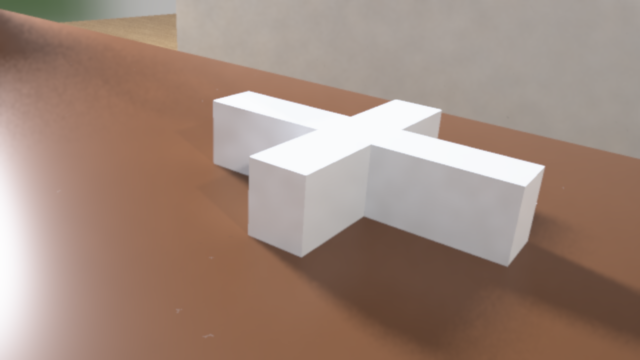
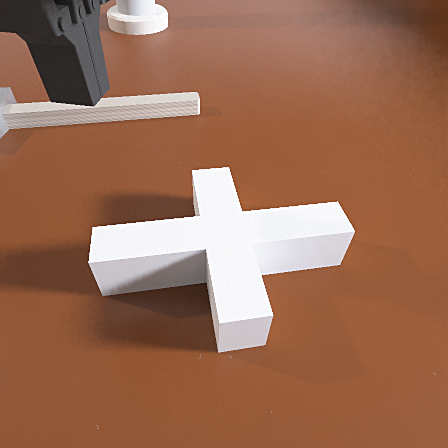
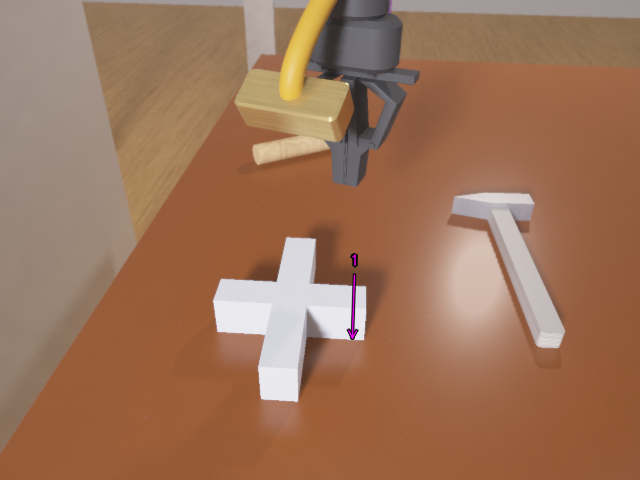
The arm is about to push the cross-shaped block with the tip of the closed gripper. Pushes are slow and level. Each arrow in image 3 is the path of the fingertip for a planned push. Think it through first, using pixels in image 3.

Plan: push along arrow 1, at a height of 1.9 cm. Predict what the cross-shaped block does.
Center of mass: [291, 309]
Path: [354, 274] to [352, 338]
Looking along the push, its line passes 4.8 cm left of the center of mass.
Pushing on the left turns it clockwise.
Answer: It slides, and turns clockwise by about 40° (seen from above).
